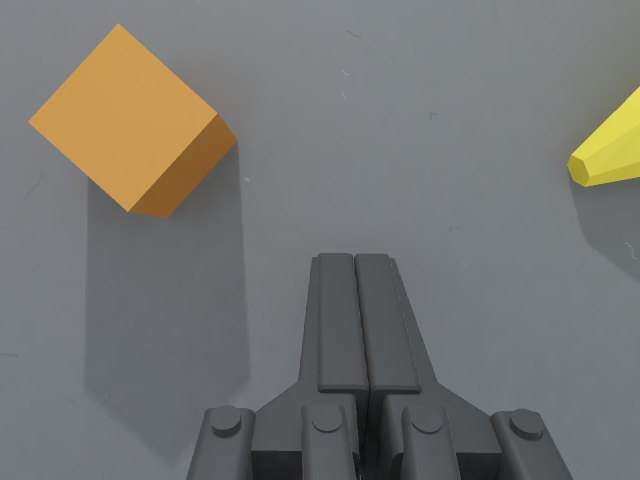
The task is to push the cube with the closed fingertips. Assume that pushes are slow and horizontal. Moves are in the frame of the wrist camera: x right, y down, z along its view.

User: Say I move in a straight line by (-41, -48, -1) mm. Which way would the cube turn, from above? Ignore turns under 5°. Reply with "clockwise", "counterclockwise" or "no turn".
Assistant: counterclockwise

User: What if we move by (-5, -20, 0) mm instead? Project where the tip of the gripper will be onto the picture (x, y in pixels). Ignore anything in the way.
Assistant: (330, 219)

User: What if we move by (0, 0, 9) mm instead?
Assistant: (348, 293)

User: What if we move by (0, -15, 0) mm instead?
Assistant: (351, 237)

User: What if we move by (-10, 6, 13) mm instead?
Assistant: (312, 312)

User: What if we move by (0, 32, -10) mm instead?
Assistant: (353, 438)

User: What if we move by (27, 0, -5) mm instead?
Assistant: (464, 299)
